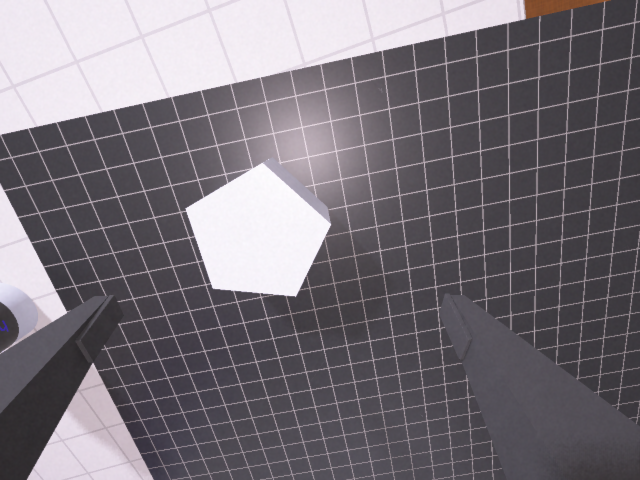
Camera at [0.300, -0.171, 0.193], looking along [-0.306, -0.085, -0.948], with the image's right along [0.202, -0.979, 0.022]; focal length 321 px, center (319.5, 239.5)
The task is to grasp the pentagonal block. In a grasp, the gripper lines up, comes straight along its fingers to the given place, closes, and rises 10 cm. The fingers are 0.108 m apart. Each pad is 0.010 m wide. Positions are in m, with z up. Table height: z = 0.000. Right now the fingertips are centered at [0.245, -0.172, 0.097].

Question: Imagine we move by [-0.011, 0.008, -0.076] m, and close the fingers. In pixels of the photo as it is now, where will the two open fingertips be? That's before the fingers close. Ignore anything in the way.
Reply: [180, 250] and [371, 250]

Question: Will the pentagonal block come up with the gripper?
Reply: Yes.

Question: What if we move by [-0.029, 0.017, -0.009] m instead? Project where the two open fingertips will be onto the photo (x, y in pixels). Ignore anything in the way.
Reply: [86, 352] and [367, 350]

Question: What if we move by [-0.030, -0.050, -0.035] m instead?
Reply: [269, 340] and [492, 338]

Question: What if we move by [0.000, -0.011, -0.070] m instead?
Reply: [213, 242] and [411, 242]
